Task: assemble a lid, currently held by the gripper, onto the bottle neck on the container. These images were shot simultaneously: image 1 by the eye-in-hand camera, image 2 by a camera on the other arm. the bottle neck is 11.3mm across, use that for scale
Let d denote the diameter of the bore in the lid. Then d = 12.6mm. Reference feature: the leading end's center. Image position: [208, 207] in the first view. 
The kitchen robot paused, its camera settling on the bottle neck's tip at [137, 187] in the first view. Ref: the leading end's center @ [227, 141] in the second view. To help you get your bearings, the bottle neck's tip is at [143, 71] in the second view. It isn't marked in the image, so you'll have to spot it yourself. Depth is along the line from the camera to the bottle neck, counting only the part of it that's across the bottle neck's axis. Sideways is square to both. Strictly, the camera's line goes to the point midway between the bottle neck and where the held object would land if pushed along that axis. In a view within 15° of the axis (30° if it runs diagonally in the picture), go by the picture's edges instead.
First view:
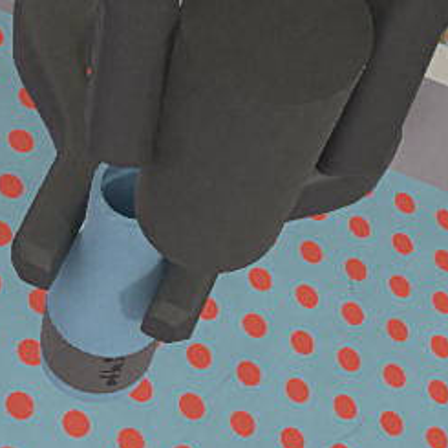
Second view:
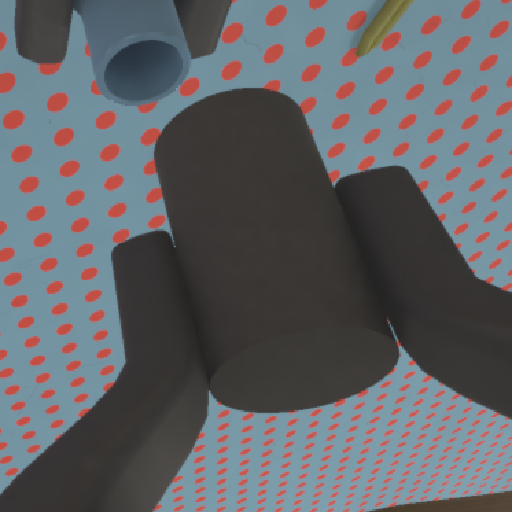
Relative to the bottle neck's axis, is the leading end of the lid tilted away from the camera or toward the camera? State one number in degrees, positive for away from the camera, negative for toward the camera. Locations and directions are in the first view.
1
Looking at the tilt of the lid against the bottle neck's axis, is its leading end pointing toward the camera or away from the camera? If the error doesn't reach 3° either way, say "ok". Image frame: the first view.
ok
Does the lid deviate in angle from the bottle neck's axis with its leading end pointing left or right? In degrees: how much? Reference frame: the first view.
0°
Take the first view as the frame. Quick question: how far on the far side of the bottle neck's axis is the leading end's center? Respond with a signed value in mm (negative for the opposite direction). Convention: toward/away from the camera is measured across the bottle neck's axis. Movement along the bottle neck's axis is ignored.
-5.2
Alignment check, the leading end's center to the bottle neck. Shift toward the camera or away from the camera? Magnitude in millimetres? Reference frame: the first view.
away, 5.2 mm
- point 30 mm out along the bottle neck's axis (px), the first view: [182, 15]
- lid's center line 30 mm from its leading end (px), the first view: [275, 28]
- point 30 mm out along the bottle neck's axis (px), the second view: [198, 275]
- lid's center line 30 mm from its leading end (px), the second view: [299, 367]
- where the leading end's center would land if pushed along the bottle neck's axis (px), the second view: [212, 96]
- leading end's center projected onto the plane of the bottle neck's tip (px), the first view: [194, 242]
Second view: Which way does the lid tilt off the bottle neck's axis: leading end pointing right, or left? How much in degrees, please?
right, 1°
